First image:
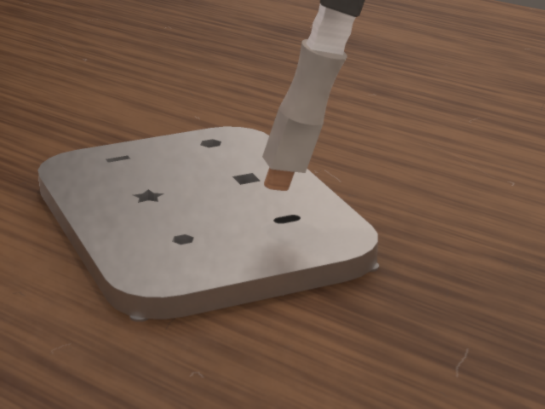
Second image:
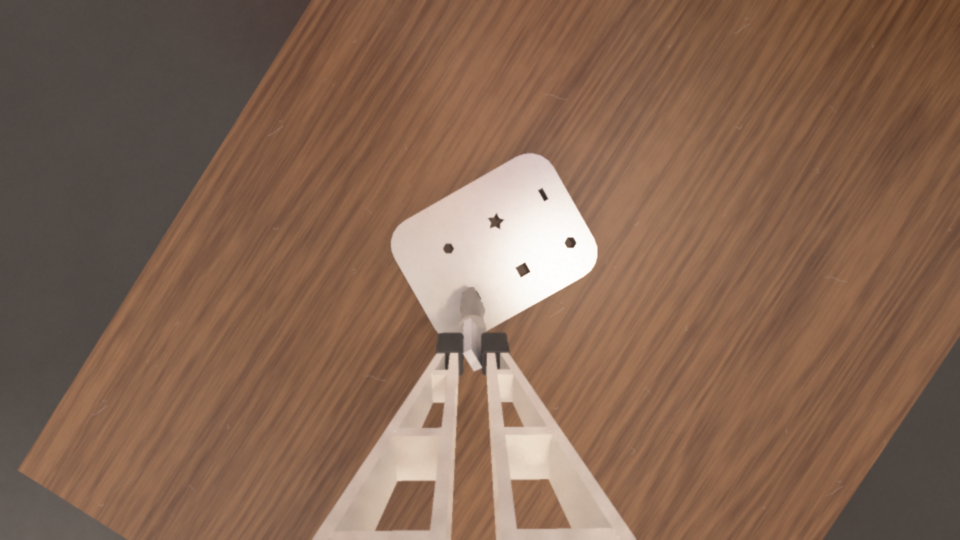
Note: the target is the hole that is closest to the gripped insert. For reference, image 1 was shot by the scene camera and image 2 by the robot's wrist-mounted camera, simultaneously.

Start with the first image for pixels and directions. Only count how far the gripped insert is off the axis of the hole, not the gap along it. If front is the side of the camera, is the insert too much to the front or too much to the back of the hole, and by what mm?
Too much to the front, 1.5 mm.
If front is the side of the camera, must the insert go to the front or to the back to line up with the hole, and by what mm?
To the back, 1.5 mm.
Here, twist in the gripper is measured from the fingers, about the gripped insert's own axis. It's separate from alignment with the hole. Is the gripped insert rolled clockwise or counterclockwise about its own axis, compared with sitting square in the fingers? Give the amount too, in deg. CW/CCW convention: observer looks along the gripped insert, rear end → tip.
counterclockwise, 28 deg
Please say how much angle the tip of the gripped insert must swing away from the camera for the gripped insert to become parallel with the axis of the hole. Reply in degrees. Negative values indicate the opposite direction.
-1
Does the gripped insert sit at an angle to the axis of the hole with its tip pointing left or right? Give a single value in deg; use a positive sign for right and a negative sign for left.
-18
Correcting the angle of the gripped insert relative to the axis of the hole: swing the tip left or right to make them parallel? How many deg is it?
right, 18 deg
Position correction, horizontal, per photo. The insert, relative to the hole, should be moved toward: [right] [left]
Right
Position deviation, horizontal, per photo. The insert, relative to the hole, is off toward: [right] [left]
Left
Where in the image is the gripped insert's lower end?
[275, 187]
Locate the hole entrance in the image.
[287, 219]
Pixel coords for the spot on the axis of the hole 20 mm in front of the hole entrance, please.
[286, 152]
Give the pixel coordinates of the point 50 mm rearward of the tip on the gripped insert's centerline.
[335, 17]
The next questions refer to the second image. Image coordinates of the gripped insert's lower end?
[472, 292]
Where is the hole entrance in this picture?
[475, 296]
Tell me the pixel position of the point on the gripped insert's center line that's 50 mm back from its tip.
[472, 337]
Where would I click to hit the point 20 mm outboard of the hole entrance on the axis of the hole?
[475, 299]
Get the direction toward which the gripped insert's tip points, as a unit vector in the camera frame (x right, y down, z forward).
[-0.01, -0.33, 0.94]
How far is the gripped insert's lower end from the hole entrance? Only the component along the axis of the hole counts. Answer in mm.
10.4 mm
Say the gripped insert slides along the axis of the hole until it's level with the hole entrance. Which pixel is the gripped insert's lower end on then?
[472, 291]
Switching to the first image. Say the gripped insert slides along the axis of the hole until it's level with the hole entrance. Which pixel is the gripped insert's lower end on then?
[276, 221]
